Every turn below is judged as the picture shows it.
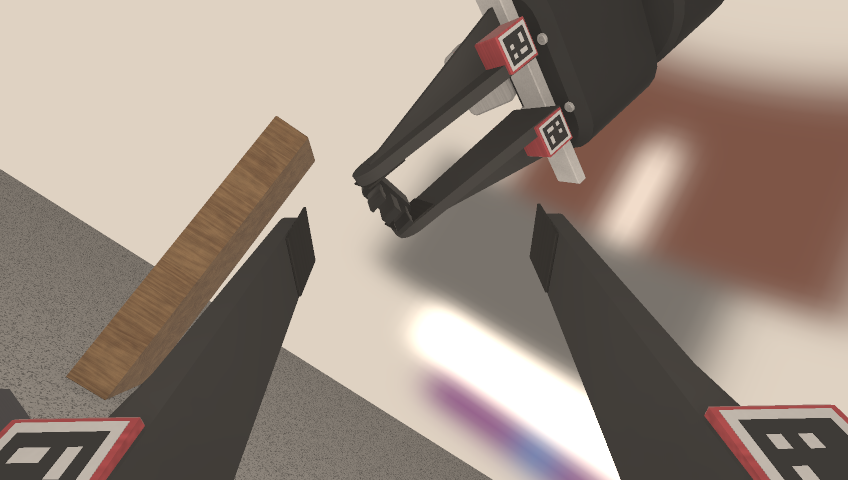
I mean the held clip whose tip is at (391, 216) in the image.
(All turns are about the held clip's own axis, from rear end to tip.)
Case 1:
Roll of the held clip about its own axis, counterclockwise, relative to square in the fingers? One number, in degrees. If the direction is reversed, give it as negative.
13.1

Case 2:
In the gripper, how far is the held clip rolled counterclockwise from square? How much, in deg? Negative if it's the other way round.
13.1
